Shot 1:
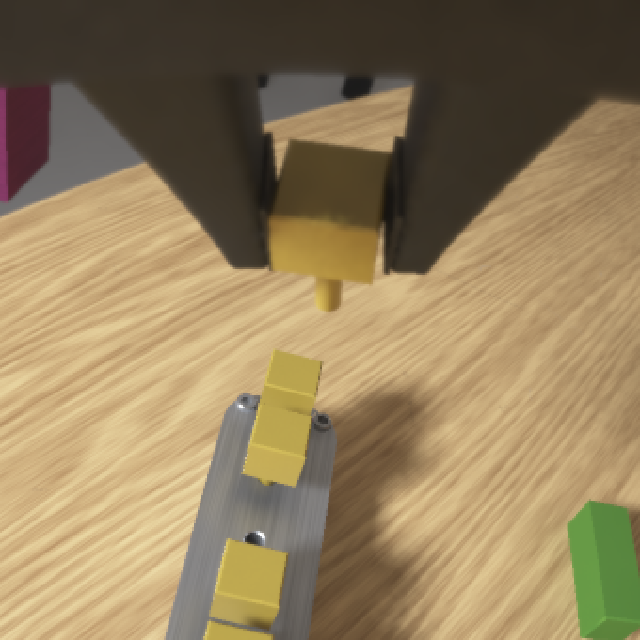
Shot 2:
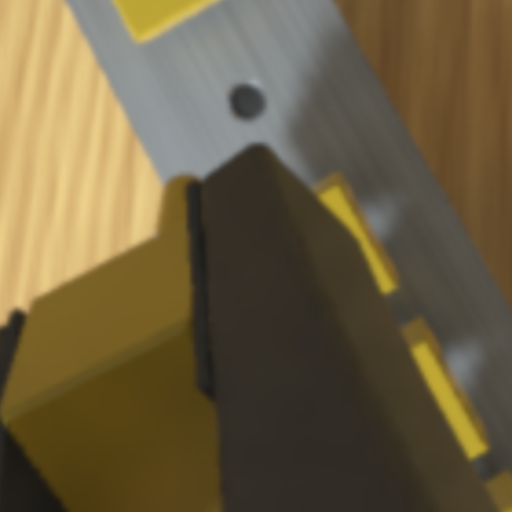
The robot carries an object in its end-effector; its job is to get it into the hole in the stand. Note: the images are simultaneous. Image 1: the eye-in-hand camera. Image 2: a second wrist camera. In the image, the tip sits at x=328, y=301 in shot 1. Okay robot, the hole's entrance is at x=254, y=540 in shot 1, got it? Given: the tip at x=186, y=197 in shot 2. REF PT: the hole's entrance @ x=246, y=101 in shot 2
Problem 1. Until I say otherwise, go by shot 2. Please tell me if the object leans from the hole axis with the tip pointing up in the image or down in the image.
Up

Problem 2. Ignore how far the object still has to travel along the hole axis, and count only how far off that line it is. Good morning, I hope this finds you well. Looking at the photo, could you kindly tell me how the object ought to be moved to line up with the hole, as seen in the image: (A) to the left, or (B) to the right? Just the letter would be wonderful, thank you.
A

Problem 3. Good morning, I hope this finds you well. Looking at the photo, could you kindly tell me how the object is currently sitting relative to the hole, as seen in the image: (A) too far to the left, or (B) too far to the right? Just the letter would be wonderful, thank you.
B

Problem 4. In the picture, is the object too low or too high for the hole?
It's too low in the picture.

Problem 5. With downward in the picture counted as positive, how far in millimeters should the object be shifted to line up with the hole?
-3.6 mm

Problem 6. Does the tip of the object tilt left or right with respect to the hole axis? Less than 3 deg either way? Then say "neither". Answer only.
neither

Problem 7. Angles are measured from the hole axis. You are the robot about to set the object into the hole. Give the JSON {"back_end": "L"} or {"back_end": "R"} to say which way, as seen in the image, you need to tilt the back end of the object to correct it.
{"back_end": "L"}
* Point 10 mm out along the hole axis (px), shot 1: x=260, y=520
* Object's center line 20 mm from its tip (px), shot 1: x=330, y=233
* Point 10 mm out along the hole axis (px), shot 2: x=241, y=104
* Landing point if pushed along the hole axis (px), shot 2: x=253, y=127
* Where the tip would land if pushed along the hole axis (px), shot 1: x=248, y=551

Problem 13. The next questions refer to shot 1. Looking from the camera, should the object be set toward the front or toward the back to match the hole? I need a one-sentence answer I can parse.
It should be set toward the back.

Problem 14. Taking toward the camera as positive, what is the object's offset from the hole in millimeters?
3.7 mm
